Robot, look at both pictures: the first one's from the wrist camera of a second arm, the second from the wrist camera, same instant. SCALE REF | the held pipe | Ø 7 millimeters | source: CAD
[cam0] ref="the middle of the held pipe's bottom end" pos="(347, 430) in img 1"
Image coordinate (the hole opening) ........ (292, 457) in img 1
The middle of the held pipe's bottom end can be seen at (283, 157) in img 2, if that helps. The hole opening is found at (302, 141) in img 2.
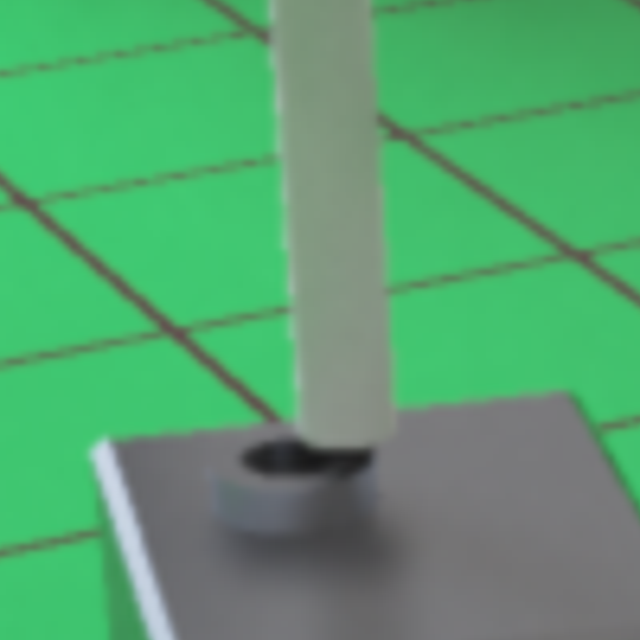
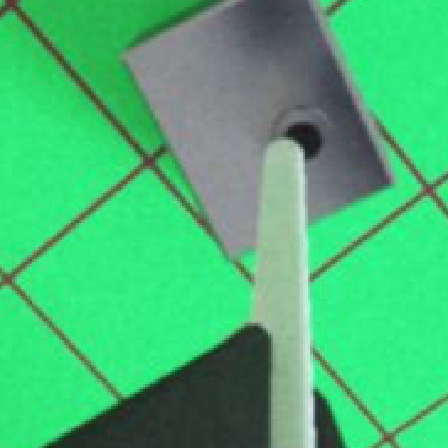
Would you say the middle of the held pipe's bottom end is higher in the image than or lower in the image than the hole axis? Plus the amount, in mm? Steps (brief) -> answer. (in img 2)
Leading end at (283, 157), hole at (302, 141)
Gap along the axis ≈ 1.2 mm
Pushed straight in, it lands at (283, 155)
Its miss has a component of 14.2 px down in the image
Scale that way ≈ 5.26 px/mm
Offset = 14.2 / 5.26 = 2.7 mm
=> 2.7 mm lower
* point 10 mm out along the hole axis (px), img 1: (282, 325)
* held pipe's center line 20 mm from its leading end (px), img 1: (330, 163)
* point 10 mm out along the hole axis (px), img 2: (303, 153)
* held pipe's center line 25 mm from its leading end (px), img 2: (283, 192)
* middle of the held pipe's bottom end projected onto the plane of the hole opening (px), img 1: (349, 446)
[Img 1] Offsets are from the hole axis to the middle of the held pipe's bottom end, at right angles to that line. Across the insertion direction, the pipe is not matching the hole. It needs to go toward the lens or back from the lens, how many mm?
Toward the lens, 1.5 mm.
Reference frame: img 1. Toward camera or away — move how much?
1.5 mm toward the camera.
